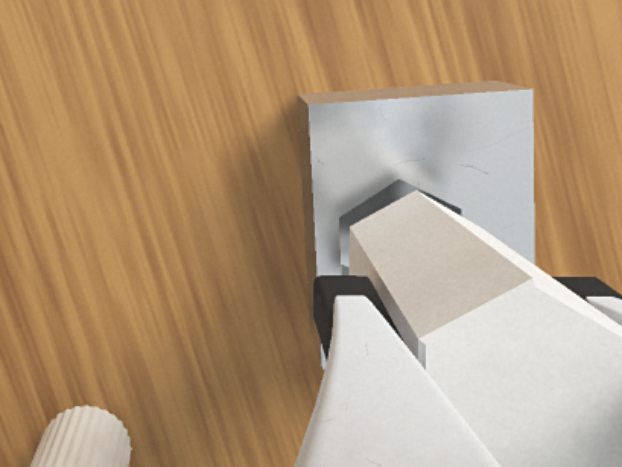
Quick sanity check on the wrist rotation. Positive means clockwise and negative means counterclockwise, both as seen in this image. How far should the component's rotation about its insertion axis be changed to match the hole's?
-4°

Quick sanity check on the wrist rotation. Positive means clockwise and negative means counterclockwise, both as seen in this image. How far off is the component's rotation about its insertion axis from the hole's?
4°

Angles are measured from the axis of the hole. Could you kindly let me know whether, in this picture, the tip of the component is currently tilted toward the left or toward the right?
The tip is tilted toward the right.

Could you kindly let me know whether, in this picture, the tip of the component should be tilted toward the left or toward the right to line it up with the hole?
The tip should be tilted toward the left.

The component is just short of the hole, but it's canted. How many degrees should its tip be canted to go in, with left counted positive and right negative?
+3°

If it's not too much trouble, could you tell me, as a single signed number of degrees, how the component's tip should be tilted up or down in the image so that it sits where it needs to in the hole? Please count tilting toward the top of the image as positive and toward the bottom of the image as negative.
+4°
